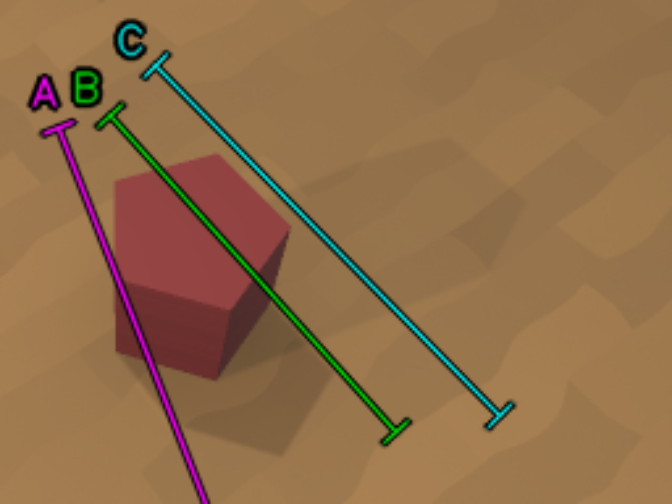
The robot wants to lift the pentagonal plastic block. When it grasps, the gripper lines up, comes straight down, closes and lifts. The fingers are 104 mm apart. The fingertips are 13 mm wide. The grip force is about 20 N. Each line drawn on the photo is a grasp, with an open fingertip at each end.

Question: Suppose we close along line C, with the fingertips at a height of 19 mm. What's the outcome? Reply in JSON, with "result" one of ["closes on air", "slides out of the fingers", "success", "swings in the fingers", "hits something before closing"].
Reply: {"result": "closes on air"}
